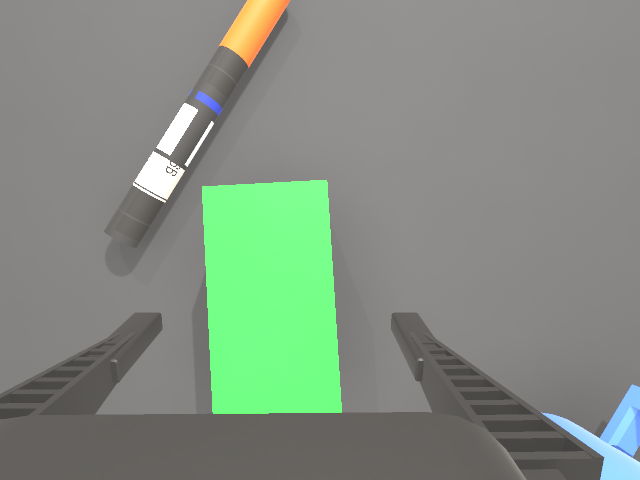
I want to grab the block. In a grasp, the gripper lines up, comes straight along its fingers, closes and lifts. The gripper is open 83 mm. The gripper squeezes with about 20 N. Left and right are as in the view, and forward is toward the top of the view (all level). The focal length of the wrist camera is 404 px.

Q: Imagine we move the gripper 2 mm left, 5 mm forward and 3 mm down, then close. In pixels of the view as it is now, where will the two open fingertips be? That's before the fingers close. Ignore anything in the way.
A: (160, 307) and (384, 308)

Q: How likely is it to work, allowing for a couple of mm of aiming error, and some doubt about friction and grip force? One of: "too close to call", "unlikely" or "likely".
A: likely
